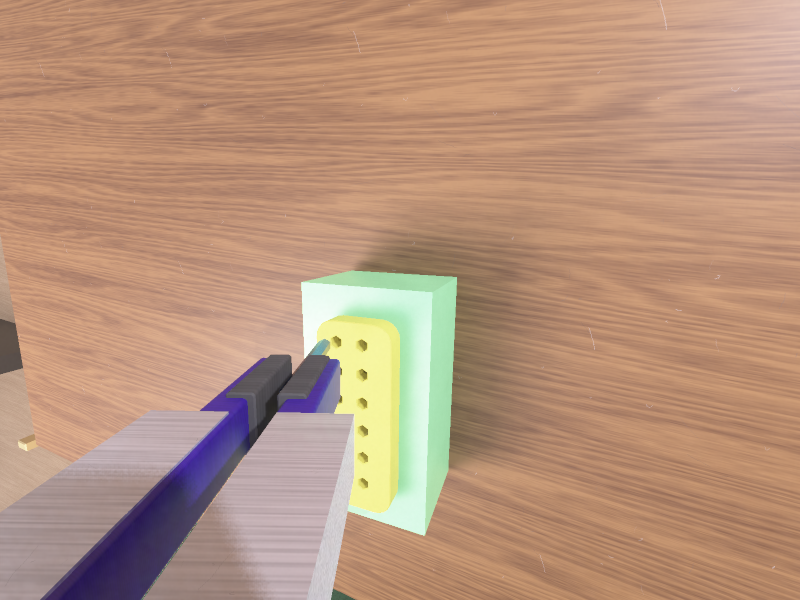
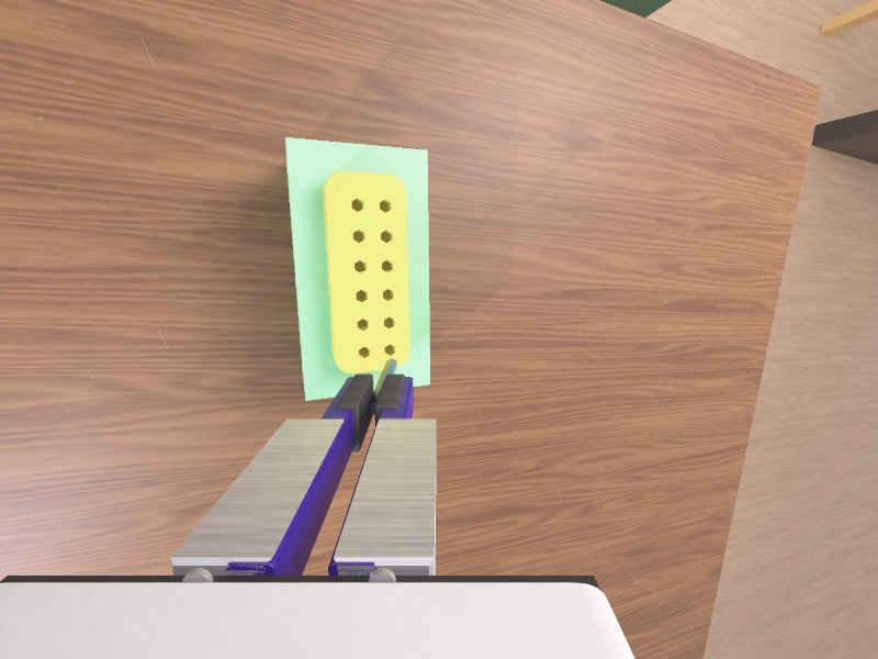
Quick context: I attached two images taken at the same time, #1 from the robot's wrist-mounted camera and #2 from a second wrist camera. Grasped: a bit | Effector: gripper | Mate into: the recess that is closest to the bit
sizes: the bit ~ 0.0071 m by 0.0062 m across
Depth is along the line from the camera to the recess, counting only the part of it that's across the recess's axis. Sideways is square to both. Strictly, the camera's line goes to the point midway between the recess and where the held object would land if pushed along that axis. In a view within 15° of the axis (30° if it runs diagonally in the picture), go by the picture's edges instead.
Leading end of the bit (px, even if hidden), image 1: [324, 344]
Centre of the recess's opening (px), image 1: [335, 342]
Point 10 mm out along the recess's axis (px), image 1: [326, 347]
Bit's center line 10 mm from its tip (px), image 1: [320, 350]
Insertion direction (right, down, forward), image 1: [0.35, -0.19, 0.92]
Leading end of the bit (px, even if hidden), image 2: [392, 363]
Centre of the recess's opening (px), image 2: [390, 350]
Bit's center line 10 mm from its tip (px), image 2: [389, 369]
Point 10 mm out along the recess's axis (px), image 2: [394, 354]
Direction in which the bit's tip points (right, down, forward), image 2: [0.00, -0.23, 0.97]
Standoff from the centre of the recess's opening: 15.8 mm
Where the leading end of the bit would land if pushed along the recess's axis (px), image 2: [385, 356]
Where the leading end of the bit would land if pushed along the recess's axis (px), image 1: [340, 336]
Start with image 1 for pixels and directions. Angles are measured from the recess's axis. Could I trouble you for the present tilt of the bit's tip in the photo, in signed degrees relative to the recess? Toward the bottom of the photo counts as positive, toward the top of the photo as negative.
-9°
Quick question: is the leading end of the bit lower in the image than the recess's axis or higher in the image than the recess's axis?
Higher
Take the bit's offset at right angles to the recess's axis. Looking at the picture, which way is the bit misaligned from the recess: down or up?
Up
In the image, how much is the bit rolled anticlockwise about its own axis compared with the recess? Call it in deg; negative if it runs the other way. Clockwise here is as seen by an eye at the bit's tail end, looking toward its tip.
0
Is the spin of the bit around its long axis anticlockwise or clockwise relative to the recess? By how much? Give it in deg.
0 degrees
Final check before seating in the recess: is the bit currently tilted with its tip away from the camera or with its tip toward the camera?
It is tilted with its tip 19° away from the camera.
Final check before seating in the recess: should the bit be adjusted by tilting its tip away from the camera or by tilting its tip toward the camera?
It should be adjusted by tilting its tip 19° toward the camera.
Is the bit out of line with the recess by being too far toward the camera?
Yes
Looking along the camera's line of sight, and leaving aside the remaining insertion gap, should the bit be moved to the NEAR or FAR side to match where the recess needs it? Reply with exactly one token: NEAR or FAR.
FAR
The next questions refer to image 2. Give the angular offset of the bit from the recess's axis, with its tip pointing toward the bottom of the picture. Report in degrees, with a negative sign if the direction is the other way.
-2
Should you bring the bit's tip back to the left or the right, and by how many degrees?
The left, 21°
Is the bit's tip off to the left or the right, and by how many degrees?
The right, 21°
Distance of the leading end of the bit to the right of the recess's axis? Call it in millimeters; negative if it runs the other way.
-2.8
